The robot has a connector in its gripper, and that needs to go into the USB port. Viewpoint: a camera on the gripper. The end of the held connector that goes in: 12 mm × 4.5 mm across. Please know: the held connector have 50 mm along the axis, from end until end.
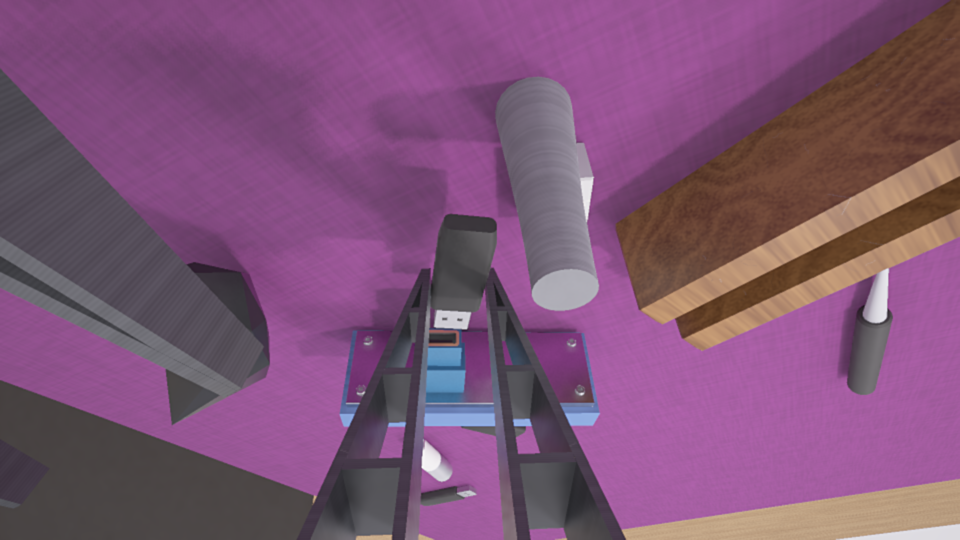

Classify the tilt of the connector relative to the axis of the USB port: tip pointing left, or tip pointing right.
Left
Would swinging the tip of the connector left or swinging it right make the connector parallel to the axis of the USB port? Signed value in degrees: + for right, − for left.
5
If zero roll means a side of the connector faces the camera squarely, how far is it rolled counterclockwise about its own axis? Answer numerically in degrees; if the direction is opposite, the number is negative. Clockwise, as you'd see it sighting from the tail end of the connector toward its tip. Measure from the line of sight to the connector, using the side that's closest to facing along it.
9
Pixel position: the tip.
(450, 323)
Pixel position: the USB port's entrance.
(439, 338)
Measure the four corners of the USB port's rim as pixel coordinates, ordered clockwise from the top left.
(423, 332), (456, 332), (456, 343), (422, 343)
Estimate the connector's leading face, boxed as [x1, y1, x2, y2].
[433, 317, 467, 329]
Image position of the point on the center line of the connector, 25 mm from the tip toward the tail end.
(459, 279)
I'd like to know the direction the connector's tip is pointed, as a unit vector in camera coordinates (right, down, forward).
[-0.16, 0.64, 0.75]
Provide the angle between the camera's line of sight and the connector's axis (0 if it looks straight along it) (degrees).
35
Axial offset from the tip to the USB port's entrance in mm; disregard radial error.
10 mm
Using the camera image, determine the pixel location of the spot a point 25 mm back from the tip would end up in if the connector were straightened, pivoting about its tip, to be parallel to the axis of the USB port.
(451, 279)
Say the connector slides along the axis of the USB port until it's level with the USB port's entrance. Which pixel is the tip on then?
(449, 338)
